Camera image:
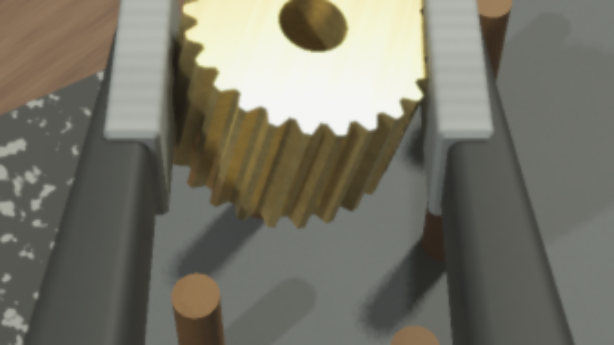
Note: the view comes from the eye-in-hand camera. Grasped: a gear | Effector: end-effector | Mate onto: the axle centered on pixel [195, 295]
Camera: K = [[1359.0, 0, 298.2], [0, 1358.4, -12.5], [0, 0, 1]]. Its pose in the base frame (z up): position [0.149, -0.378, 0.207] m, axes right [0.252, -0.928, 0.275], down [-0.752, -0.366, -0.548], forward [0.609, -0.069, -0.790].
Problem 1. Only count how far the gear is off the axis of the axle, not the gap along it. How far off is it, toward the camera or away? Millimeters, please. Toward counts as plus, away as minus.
-1.6 mm
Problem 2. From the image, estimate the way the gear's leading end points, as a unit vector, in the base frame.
[-0.05, -0.09, -0.99]
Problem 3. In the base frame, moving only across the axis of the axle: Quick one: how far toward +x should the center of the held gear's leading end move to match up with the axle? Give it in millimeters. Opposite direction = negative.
-5.2
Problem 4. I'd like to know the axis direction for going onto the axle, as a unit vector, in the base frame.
[0.00, -0.28, -0.96]
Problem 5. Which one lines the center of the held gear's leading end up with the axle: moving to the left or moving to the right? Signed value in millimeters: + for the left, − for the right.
11.0
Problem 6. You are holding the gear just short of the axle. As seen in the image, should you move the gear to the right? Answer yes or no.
No
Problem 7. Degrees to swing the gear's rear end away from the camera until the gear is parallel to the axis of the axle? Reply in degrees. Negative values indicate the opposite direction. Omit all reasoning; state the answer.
1
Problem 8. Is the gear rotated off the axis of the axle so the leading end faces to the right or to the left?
Left
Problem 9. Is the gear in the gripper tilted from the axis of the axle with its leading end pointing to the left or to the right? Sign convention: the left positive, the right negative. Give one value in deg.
12
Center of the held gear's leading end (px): (277, 123)
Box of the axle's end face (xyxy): [171, 273, 219, 318]
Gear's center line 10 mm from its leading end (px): (296, 70)
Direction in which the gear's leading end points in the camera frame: [-0.20, 0.61, 0.76]
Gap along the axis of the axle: 35.8 mm
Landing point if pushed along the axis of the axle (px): (280, 277)
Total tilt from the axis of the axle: 12°
